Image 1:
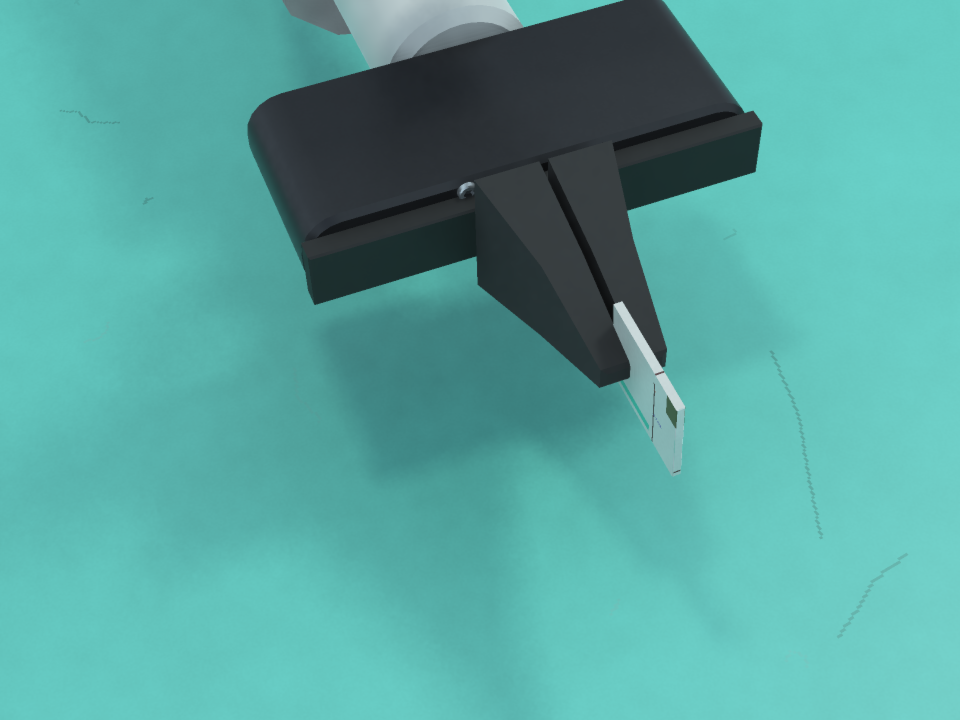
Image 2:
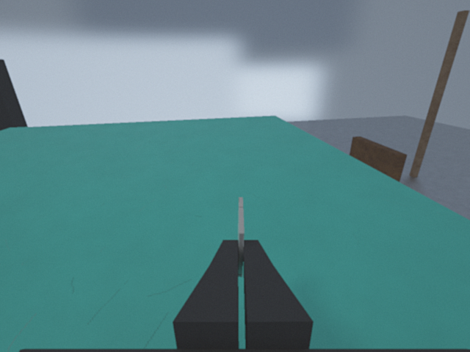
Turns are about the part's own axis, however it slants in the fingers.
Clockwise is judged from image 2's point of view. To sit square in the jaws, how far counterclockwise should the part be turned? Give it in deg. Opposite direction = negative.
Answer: +2
